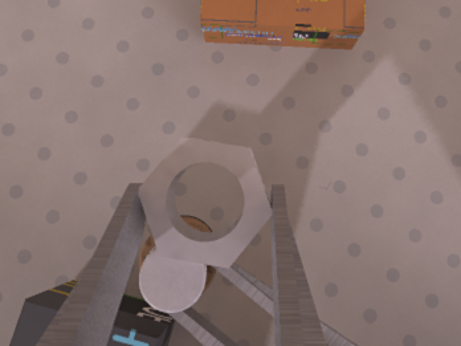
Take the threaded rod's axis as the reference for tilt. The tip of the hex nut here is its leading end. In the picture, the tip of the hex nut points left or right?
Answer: right
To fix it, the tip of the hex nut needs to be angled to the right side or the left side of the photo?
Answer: It needs to be angled to the left side.
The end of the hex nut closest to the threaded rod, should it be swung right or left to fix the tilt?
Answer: It should be swung left.
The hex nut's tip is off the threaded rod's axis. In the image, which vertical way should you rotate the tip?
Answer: Down
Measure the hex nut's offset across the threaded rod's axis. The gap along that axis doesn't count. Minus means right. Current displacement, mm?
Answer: -8 mm
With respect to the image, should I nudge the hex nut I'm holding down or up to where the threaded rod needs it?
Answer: down
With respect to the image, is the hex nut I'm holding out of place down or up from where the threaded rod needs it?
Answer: up
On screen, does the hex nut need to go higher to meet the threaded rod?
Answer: No
